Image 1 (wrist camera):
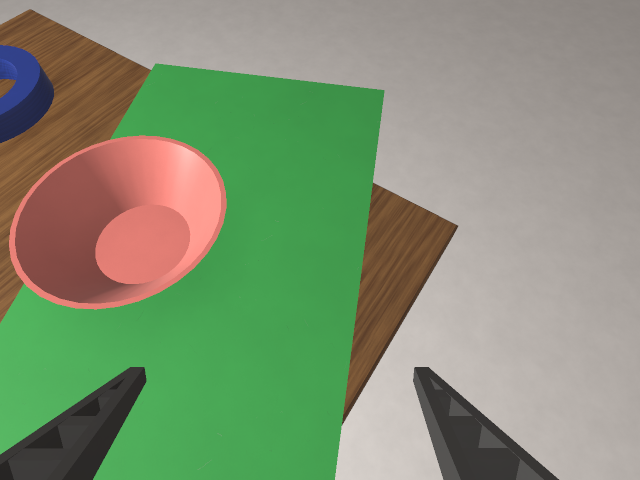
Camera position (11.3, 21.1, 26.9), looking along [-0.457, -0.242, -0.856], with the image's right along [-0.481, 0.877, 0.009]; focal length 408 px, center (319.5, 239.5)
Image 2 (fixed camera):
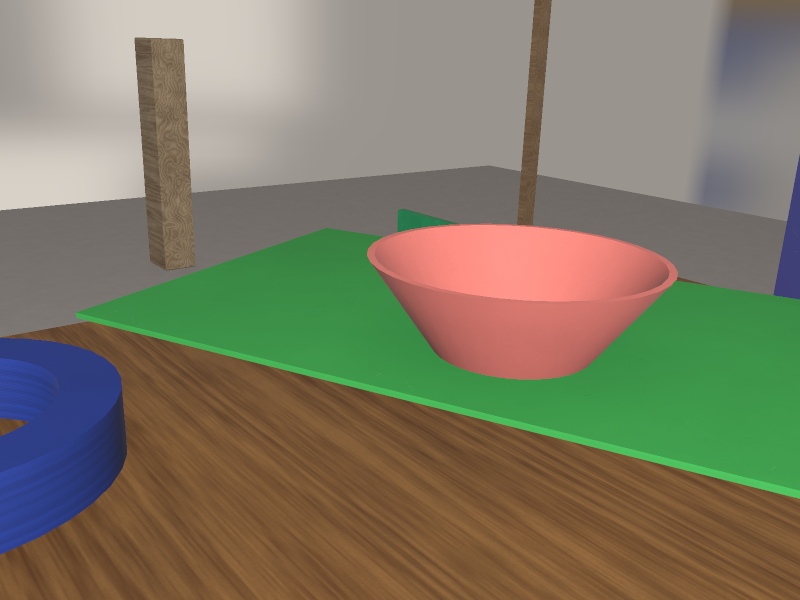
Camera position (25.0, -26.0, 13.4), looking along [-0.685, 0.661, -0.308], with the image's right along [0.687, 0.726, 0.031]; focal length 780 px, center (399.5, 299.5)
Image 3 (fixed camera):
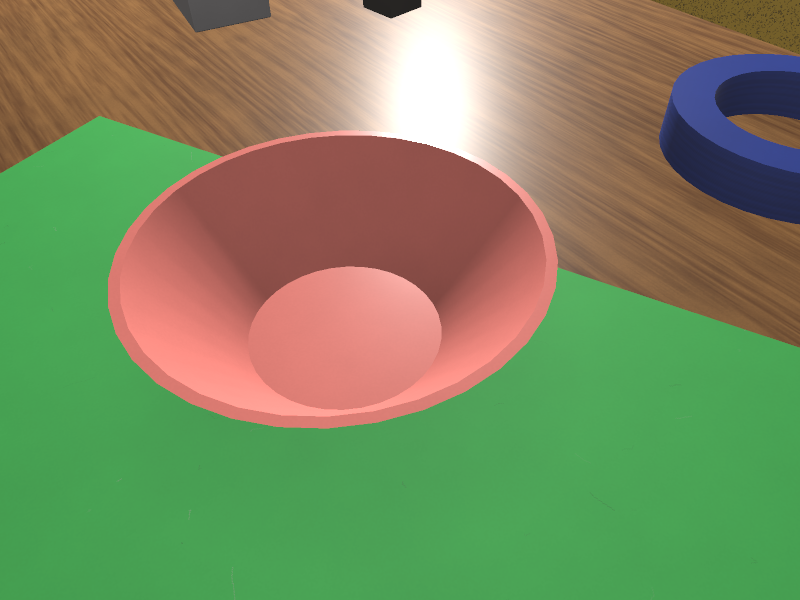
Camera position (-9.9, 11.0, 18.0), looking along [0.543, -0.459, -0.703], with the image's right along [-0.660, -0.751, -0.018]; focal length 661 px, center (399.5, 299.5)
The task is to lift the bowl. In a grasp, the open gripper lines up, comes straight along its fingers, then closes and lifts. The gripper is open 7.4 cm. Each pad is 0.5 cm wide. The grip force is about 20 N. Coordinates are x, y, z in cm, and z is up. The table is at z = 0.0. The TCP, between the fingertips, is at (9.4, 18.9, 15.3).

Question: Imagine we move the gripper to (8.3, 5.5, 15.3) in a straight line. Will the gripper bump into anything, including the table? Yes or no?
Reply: No
